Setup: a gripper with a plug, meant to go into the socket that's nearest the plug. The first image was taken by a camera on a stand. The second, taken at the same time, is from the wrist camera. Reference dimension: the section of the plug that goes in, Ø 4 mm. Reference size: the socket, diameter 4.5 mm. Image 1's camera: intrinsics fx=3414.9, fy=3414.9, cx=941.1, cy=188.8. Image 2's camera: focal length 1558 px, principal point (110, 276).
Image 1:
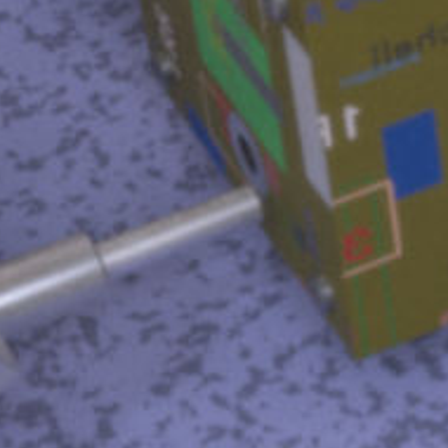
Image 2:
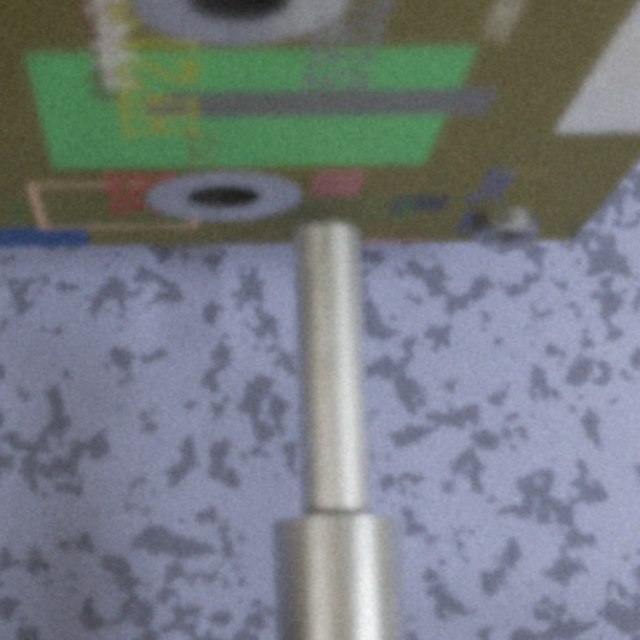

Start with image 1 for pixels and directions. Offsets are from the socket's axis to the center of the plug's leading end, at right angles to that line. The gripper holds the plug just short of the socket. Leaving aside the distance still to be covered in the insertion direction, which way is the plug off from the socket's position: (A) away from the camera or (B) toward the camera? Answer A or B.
B

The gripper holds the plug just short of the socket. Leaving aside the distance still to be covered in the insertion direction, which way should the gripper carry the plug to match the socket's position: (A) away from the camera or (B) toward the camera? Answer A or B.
A

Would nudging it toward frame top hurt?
No
